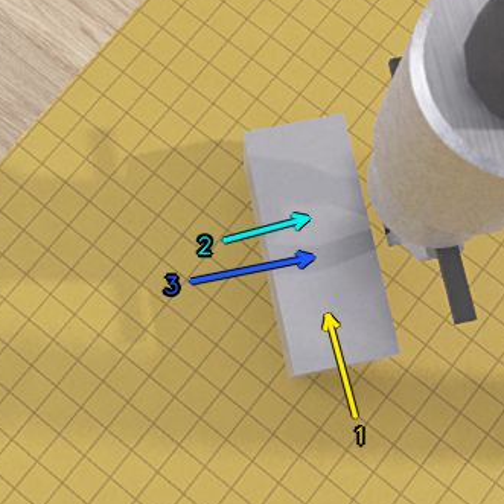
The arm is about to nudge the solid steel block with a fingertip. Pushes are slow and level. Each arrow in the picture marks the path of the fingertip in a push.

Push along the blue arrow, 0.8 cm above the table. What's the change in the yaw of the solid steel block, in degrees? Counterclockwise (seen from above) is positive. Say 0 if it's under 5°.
0
